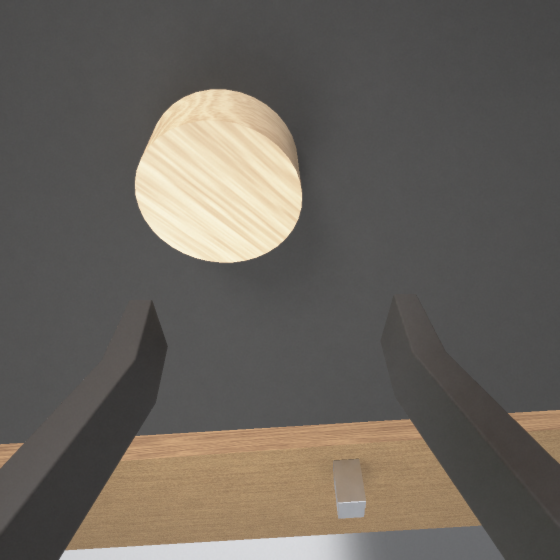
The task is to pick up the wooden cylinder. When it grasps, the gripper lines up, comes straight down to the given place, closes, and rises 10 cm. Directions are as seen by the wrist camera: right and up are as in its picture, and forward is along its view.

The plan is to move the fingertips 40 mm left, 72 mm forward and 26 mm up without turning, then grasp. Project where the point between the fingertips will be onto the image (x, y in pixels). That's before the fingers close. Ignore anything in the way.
[189, 249]

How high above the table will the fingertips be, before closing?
8 mm

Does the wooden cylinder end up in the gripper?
No

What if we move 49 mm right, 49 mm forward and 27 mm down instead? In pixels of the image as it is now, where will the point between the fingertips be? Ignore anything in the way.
[397, 376]

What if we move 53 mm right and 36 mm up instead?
[462, 192]

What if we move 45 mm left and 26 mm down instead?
[112, 415]

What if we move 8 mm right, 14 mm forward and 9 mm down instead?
[301, 347]

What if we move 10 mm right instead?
[308, 322]

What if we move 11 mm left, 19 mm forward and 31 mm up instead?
[240, 219]

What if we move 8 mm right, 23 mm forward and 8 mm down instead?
[300, 338]

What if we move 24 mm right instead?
[359, 322]
